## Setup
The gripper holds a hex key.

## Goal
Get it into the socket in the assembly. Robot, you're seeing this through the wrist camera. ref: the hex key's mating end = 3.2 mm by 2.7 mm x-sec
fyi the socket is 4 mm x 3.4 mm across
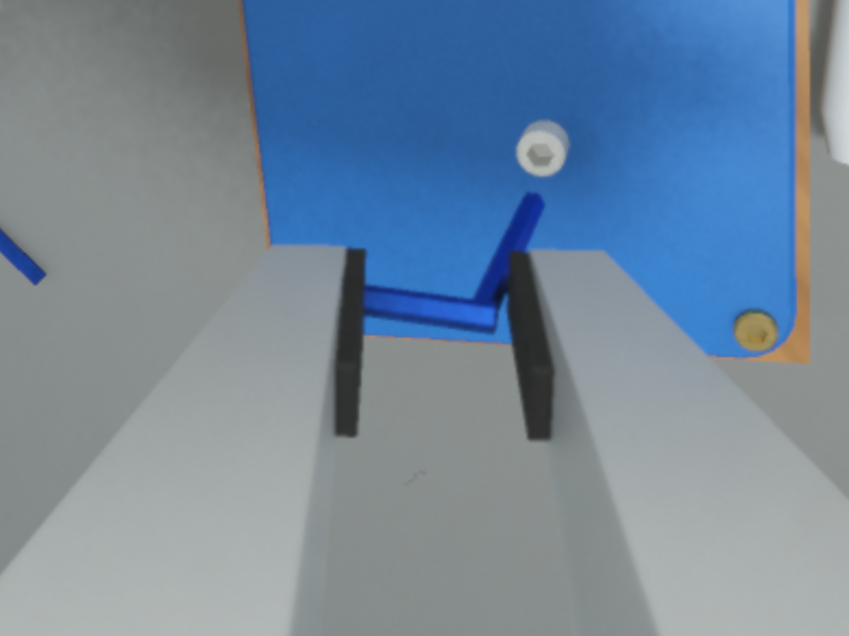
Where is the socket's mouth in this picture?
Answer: [540, 154]

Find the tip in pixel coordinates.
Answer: [532, 202]

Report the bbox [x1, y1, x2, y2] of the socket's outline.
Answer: [526, 143, 553, 166]

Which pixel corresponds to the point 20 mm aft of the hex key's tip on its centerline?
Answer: [504, 264]

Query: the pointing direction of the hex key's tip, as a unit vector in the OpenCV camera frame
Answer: [0.27, -0.20, 0.94]

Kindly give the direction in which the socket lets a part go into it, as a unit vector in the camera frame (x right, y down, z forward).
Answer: [0.27, -0.27, 0.92]

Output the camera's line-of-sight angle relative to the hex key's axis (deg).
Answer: 21

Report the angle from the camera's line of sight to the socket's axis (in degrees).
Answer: 23

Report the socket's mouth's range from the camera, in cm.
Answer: 18.3 cm

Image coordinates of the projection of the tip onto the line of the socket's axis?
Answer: [512, 219]

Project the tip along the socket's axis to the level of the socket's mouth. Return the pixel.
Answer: [558, 139]

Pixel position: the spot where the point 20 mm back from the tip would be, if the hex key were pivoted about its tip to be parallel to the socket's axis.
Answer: [502, 276]

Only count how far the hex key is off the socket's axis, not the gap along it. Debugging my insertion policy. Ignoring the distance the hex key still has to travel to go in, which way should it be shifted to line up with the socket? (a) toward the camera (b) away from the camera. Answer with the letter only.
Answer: b

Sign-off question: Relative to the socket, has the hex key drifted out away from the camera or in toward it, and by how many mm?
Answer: In toward the camera, 3.2 mm

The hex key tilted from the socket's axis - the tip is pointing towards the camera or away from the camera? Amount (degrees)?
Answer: 4° away

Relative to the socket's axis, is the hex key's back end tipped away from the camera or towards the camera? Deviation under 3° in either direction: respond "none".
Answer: towards
